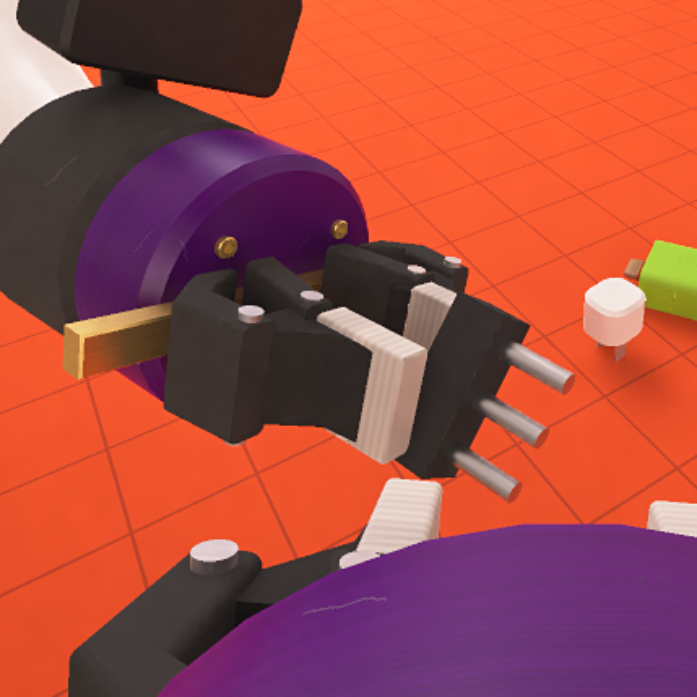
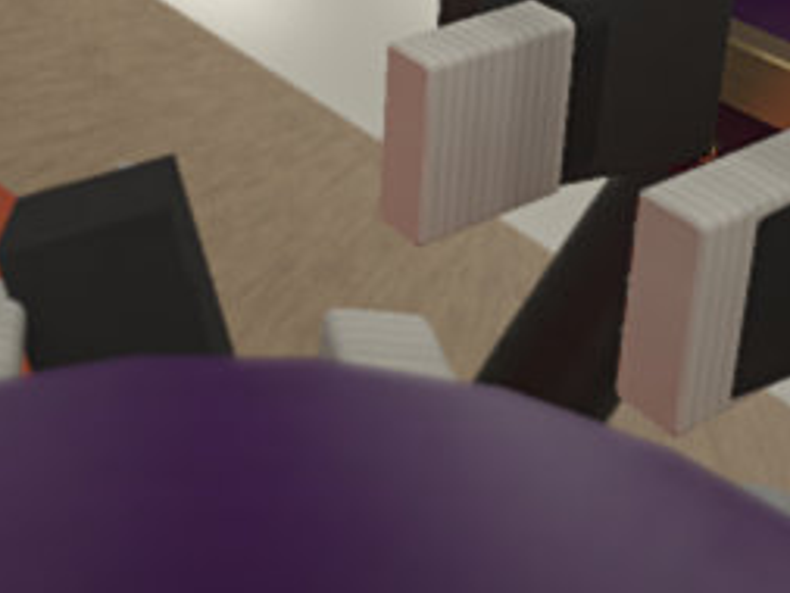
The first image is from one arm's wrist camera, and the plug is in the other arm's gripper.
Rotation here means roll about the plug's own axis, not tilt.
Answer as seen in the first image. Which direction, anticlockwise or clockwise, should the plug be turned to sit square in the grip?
anticlockwise
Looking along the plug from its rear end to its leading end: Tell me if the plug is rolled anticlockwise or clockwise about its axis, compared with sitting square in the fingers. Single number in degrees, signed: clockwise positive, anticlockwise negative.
-22
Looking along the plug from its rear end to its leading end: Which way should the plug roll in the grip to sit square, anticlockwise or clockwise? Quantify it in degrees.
clockwise, 22°
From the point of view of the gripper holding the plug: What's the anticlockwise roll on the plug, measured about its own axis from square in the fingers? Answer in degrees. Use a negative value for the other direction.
22
